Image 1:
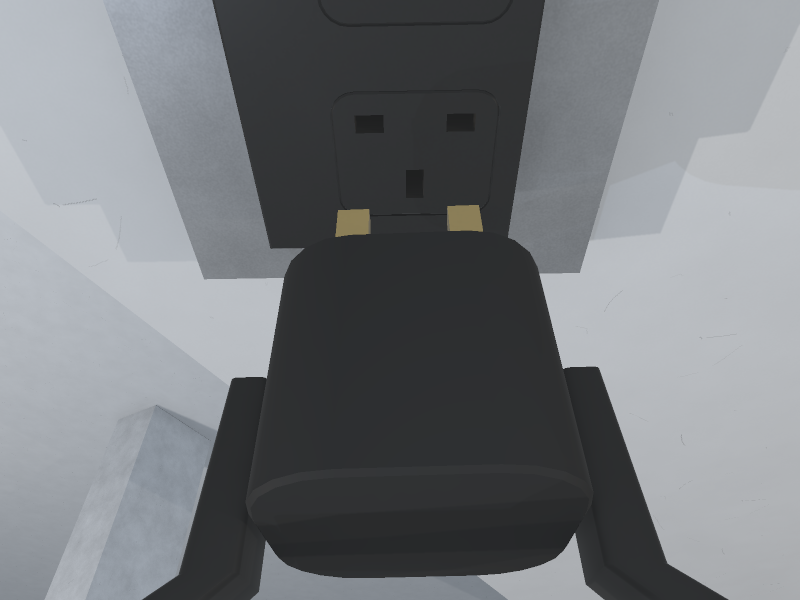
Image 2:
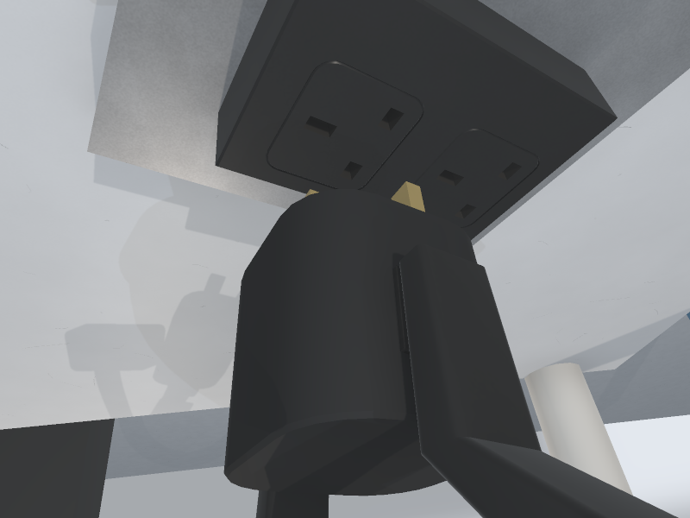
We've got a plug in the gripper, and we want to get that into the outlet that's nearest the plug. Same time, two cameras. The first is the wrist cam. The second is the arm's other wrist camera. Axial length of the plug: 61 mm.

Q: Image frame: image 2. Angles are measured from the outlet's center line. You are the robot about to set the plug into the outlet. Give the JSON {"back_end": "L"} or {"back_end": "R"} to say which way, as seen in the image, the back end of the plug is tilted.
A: {"back_end": "L"}
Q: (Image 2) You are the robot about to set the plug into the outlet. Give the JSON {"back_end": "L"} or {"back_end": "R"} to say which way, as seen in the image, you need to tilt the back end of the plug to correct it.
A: {"back_end": "R"}
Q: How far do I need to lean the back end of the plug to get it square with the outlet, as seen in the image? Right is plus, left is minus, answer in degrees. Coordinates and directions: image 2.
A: 3°
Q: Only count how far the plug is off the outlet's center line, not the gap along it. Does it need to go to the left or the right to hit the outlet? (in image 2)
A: right
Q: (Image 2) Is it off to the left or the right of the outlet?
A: left
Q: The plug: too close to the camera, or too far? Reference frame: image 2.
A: Too close
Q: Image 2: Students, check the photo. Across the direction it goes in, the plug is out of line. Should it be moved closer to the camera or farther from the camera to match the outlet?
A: Farther
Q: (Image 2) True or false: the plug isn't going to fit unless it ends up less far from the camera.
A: False
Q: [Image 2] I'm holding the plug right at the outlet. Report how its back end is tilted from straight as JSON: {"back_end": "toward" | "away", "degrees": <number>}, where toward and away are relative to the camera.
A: {"back_end": "toward", "degrees": 2}
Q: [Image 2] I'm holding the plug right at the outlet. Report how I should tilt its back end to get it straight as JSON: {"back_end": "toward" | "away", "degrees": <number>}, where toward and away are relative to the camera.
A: {"back_end": "away", "degrees": 2}
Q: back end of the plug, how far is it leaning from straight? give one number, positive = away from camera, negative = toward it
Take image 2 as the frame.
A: -2°
